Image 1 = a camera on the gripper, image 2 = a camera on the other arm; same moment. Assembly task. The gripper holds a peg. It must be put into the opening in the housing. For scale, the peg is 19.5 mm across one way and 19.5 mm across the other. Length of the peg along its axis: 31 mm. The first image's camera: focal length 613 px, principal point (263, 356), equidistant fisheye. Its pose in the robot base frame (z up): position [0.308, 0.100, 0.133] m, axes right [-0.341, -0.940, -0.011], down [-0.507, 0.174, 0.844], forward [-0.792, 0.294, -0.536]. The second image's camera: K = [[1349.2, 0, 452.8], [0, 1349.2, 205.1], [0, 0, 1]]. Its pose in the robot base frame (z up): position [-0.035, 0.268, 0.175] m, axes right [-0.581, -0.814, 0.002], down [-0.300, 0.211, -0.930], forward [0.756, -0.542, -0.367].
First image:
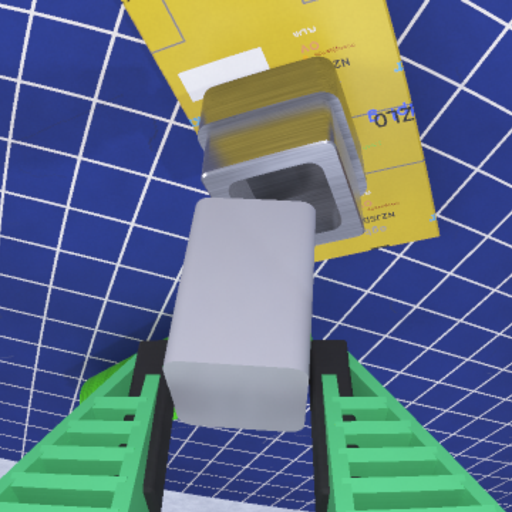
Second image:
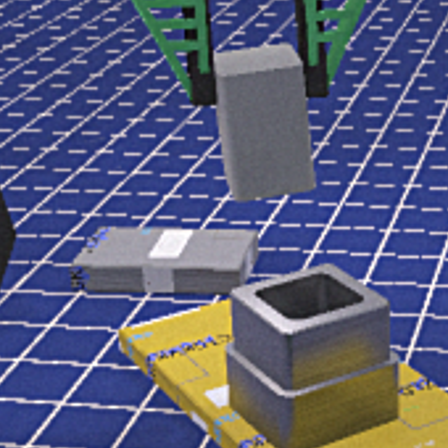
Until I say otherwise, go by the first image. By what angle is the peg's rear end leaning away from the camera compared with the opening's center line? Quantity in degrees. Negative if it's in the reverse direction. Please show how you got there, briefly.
If it were straight, the peg would be seen about 47° from end-on
It's seen about 48° from end-on
Its rear end leans 48 - 47 = 1° further from the camera, so its tip points nearer to the camera
Final answer: +1
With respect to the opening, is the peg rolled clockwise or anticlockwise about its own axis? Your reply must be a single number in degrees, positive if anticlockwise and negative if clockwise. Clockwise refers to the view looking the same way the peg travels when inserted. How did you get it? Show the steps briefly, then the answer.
Across its tip, its midline runs from (199, 238) to (313, 243)
Matched to the opening, that would run from (204, 250) to (311, 230)
So it's rolled about 19° clockwise
Final answer: -19
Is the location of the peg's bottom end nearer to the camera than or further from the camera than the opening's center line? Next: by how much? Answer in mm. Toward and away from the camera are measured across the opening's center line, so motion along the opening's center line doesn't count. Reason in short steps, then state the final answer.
The first image: tip at (256, 240), opening at (286, 206)
The second image: tip at (270, 181), opening at (309, 296)
Let g be the gap along the axis, d the offset away from the first image's camera, and s the offset to the right in the first image
s ≈ -5.7 mm
In the first image it looks 5.7 mm out along the axis: 0.69 g + 0.72 d + 0.02 s = 5.7
In the second image it looks 27.7 mm out along the axis: 0.9 g - 0.42 d + 0.07 s = 27.7
Solving: g = 24.2 mm, d = -15.1 mm
Final answer: Nearer, 15.1 mm
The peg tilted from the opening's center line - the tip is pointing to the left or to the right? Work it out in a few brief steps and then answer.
Tip at (256, 240)
30 mm back along its center line: (238, 396)
If it were straight, that would be at (252, 395)
The difference has a component of 14.6 px to the left
At about 7.01 px/mm, that's 14.6 / 7.01 = 2.1 mm
Its rear end leans asin(2.1 / 30) = 4° that way, so its tip points to the right
Final answer: Right
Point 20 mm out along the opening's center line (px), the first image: (288, 277)
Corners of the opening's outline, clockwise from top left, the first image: (223, 184), (319, 159), (345, 227), (258, 247)
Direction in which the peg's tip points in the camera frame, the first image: [0.08, -0.85, 0.52]
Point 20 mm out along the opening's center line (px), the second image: (305, 217)
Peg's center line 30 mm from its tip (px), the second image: (255, 61)
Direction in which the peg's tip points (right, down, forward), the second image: [0.06, 0.92, 0.39]
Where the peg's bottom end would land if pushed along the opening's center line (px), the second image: (274, 273)
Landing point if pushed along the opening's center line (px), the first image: (258, 152)
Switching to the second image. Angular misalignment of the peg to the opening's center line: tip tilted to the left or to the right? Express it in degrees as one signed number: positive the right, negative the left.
+4
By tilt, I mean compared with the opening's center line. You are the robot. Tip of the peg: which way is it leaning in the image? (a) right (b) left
a
